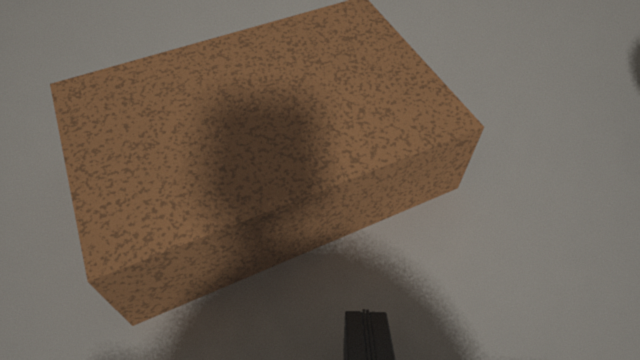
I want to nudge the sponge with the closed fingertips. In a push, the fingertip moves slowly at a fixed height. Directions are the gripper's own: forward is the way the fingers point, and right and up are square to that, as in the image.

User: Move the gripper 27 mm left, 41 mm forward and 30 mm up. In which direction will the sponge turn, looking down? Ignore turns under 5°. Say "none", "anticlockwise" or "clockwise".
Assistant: none
